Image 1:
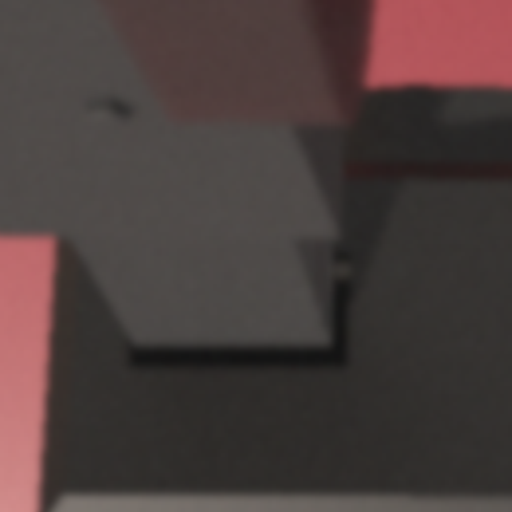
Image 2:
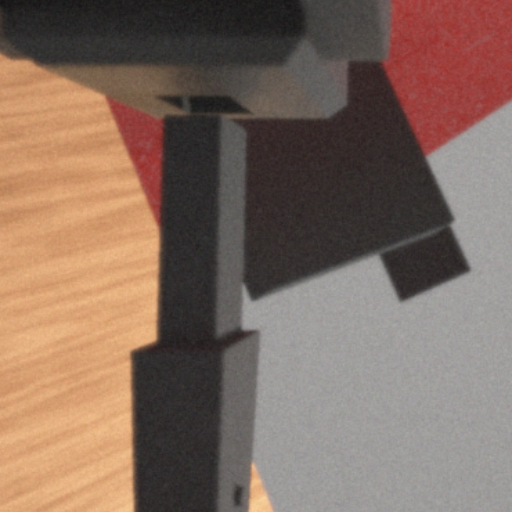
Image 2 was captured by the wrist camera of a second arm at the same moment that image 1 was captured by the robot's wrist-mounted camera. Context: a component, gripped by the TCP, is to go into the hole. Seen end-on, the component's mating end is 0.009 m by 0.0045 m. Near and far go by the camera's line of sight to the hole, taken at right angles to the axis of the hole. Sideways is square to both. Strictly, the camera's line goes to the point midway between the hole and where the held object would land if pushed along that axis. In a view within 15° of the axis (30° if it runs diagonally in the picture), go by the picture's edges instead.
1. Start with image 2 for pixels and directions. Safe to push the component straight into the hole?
Yes. It's lined up and straight, so push it straight in.

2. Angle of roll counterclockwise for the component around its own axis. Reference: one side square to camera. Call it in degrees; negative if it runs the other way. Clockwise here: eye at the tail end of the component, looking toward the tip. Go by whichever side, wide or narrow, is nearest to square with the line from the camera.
15
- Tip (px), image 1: [235, 300]
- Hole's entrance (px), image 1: [239, 310]
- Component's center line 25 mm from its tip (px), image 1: [137, 80]
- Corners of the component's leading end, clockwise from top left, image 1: [145, 257], [329, 257], [326, 344], [140, 344]
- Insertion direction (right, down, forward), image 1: [-0.01, 0.27, 0.96]
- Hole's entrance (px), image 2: [207, 105]
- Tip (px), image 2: [207, 121]
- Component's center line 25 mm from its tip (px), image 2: [199, 435]
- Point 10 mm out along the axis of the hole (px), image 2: [204, 228]
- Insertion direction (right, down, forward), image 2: [0.00, -1.00, 0.10]
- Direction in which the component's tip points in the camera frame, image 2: [0.00, -1.00, 0.10]
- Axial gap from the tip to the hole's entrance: 1.4 mm
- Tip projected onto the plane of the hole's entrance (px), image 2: [207, 105]
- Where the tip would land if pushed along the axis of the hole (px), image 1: [239, 310]
